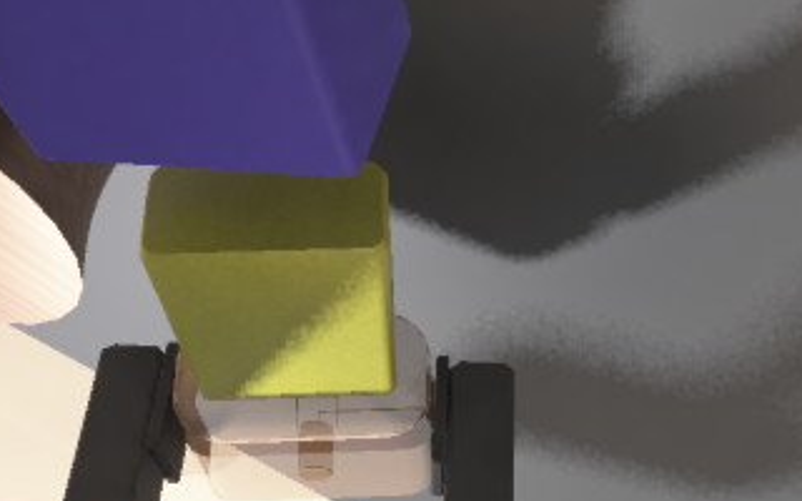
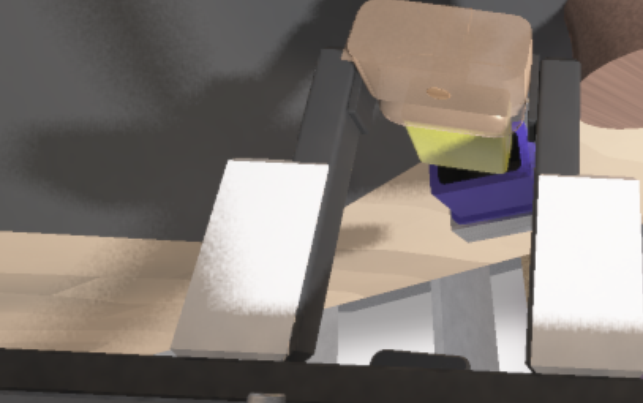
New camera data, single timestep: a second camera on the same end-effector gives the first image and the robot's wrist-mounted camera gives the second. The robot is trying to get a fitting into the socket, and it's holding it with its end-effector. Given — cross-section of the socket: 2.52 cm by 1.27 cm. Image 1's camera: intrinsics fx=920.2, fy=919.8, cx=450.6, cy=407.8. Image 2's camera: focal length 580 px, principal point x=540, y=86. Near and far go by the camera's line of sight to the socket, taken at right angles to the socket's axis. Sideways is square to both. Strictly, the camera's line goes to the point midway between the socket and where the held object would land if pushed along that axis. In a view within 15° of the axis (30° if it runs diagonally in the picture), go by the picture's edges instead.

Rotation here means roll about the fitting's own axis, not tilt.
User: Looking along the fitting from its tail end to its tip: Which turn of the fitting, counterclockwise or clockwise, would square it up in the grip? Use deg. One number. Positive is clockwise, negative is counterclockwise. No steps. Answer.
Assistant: -6
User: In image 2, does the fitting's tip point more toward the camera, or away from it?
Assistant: Away
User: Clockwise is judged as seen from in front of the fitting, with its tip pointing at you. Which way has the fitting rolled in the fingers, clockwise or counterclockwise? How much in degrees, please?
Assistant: 6° counterclockwise
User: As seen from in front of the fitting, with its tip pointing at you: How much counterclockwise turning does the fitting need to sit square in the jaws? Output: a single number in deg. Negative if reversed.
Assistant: -6
